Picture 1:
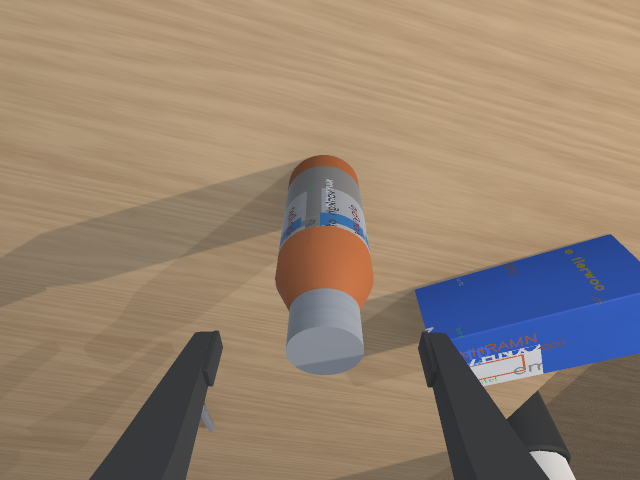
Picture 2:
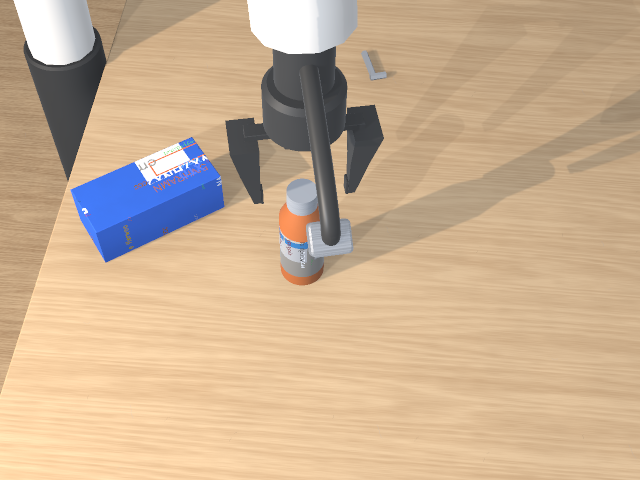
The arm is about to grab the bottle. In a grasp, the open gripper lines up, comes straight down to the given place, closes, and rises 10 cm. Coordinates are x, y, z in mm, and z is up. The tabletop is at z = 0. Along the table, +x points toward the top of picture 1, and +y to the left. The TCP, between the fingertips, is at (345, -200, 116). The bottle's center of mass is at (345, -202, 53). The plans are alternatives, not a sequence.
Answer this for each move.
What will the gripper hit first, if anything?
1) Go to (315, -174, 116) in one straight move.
Nothing
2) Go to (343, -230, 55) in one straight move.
The bottle
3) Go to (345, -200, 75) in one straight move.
Nothing
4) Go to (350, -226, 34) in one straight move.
The bottle
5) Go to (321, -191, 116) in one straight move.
Nothing
